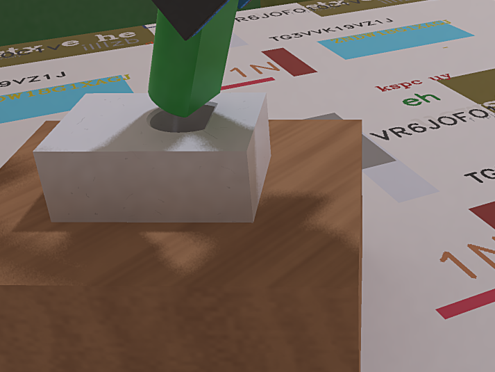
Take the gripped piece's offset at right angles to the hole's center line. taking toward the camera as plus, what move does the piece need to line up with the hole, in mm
+1.3 mm

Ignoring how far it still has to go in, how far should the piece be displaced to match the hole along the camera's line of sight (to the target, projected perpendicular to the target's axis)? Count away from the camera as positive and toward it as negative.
-1.3 mm

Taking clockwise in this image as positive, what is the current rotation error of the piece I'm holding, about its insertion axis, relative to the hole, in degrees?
+21°

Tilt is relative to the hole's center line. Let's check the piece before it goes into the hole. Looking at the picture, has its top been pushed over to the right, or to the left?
Right

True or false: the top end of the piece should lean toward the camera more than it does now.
False

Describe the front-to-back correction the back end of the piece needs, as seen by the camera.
Leaning away from the camera
